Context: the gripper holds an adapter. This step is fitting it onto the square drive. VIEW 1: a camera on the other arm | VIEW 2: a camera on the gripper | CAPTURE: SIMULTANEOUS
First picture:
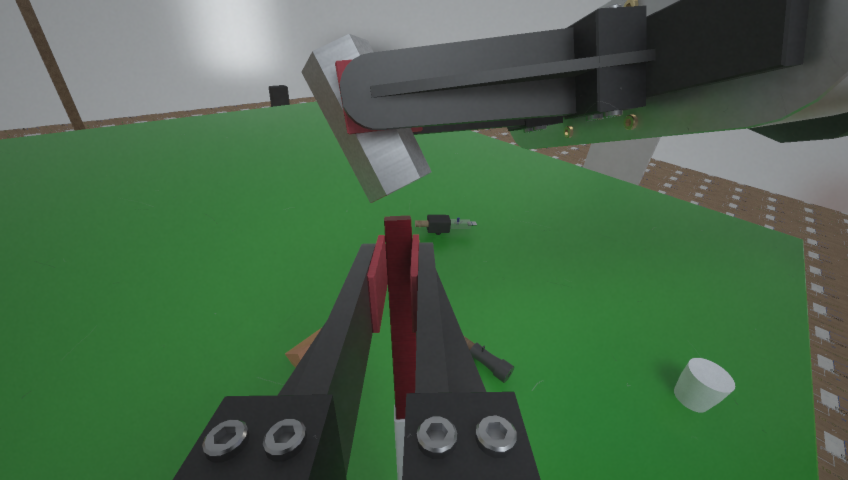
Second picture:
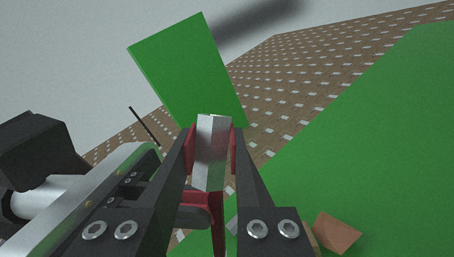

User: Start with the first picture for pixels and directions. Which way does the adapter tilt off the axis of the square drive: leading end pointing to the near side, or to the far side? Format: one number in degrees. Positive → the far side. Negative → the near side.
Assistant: -4
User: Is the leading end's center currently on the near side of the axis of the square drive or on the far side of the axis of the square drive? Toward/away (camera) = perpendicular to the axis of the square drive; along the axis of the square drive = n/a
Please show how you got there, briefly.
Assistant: The first picture: leading end at (401, 187), square drive at (397, 217)
The second picture: leading end at (208, 184), square drive at (215, 194)
Let g be the gap along the axis, d the offset away from the first picture's camera, and s the offset to the right in the first picture
s ≈ 1.9 mm
In the first picture it looks 10.1 mm out along the axis: 0.99 g + 0.16 d = 10.1
In the second picture it looks -3.9 mm across the axis (right is positive): 0.96 d - 0.28 s = -3.9
Solving: g = 10.8 mm, d = -3.5 mm
So: Near side
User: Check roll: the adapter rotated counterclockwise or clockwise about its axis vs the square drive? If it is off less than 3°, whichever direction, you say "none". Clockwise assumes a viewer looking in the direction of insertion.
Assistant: Counterclockwise
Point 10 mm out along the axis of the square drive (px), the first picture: (396, 189)
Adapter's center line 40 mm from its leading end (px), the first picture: (344, 75)
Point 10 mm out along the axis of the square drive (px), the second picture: (214, 184)
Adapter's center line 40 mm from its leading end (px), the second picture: (214, 125)
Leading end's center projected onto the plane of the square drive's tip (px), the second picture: (209, 195)
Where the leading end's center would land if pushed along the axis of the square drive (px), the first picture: (402, 219)
